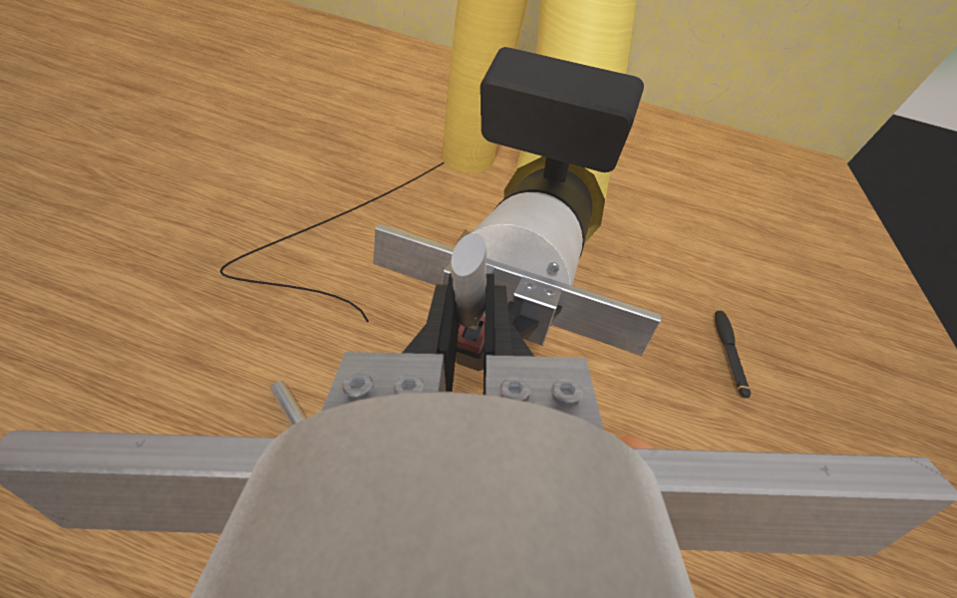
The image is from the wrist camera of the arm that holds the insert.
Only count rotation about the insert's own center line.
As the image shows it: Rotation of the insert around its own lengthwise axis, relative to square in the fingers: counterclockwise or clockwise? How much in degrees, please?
18.2° clockwise
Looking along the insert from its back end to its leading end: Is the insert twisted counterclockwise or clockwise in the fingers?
clockwise
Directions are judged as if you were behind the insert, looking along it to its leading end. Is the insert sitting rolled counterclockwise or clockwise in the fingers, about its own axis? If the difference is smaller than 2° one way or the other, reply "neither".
clockwise
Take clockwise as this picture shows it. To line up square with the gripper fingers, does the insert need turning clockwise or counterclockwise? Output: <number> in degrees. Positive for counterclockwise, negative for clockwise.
18.2
